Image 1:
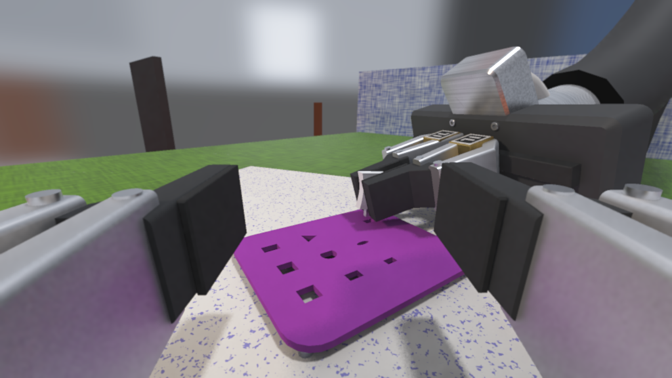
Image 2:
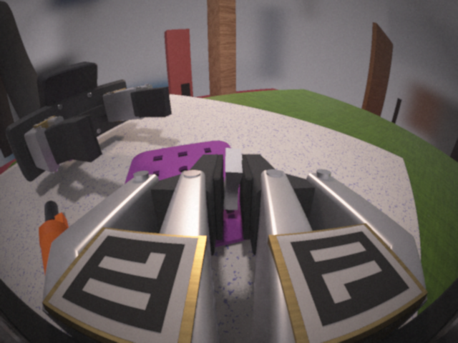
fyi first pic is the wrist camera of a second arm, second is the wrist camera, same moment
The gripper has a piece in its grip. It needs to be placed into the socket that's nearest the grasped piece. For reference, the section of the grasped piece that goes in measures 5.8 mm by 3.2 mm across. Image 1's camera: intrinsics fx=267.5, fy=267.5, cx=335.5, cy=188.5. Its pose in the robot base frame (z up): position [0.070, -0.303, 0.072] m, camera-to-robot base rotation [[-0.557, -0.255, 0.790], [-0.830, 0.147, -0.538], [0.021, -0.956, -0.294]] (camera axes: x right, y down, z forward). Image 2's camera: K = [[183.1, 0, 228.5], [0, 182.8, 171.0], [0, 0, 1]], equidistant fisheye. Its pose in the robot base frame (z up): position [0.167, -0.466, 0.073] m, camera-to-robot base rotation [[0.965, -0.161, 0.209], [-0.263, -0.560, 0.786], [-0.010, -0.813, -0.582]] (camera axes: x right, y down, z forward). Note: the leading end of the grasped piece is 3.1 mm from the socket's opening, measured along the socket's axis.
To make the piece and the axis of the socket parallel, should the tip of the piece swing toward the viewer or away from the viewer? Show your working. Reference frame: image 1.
If it were straight, the piece would be seen about 67° from end-on
It's seen about 73° from end-on
Its top leans 73 - 67 = 6° away from the viewer, so its tip points toward the viewer
So: away

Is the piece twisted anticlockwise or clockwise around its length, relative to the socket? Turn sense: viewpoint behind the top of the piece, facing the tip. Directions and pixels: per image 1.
clockwise
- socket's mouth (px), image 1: [368, 220]
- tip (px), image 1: [368, 216]
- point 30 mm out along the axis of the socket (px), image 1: [371, 173]
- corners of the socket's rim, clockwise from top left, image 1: [362, 220], [370, 218], [375, 220], [366, 223]
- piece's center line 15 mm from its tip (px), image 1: [371, 191]
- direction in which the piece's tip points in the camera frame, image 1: [-0.06, 0.98, 0.21]
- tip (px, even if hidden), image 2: [229, 203]
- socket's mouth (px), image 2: [228, 208]
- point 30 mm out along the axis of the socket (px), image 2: [228, 156]
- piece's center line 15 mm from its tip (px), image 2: [231, 181]
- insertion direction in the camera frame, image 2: [0.01, 0.81, 0.58]
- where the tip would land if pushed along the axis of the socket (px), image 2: [229, 208]
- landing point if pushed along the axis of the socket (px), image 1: [368, 220]

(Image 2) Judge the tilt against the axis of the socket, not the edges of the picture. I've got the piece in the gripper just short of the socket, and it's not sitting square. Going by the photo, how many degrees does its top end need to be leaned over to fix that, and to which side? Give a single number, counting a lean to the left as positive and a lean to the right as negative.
4°

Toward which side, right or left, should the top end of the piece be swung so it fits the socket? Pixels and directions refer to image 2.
left
